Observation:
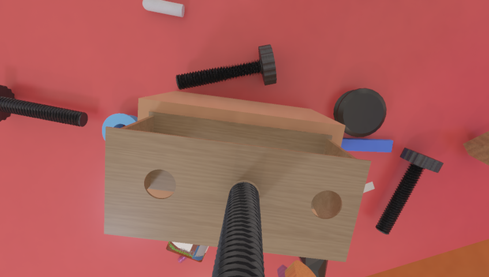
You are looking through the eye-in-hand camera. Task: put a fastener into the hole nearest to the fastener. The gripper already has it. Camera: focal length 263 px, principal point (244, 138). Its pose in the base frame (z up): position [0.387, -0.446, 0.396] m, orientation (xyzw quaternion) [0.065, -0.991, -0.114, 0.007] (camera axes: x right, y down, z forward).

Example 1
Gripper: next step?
It's lined up and straight, so guide it straight in.

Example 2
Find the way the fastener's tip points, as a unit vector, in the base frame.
[-0.03, 0.02, -1.00]

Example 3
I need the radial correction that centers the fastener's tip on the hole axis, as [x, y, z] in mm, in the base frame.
[-0.2, 0.2, 0.0]

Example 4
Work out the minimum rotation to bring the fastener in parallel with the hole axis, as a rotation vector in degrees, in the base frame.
[-1, -2, 0]
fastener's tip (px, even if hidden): (243, 195)
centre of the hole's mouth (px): (244, 194)
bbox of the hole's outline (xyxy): [228, 180, 259, 209]
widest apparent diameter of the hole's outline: 32 px
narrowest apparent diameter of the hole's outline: 29 px
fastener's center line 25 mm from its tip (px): (242, 214)
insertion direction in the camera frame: [0.00, -0.23, 0.97]
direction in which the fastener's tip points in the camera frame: [0.03, -0.20, 0.98]
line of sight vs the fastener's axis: 24°
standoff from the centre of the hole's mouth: 0.002 m
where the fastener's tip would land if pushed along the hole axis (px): (243, 194)
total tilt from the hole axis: 2°
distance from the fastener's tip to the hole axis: 0.000 m
